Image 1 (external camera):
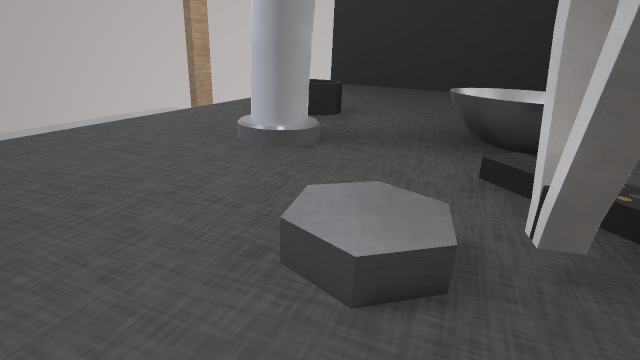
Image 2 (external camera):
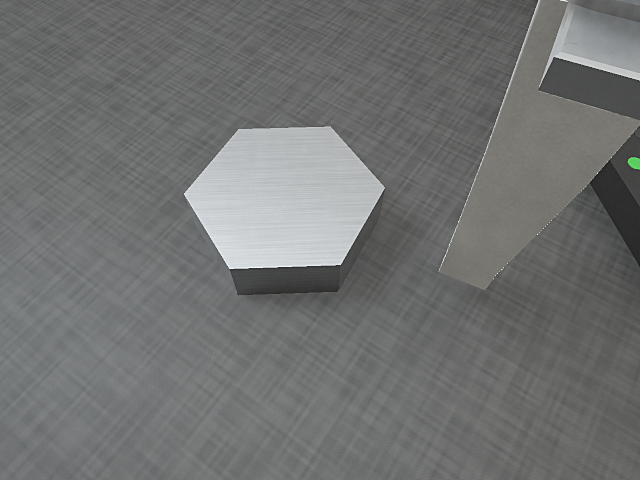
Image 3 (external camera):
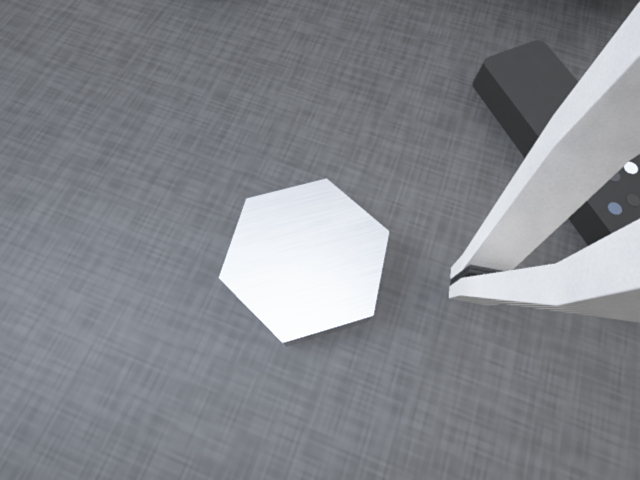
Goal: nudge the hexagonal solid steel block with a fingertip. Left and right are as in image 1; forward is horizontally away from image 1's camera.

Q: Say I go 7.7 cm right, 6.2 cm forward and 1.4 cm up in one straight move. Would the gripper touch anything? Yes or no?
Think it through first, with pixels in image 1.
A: Path of the gripper's tip: (553, 242) to (625, 172)
Height above the table: 1.8 cm to 3.2 cm
Nothing is in the way.
Answer: No
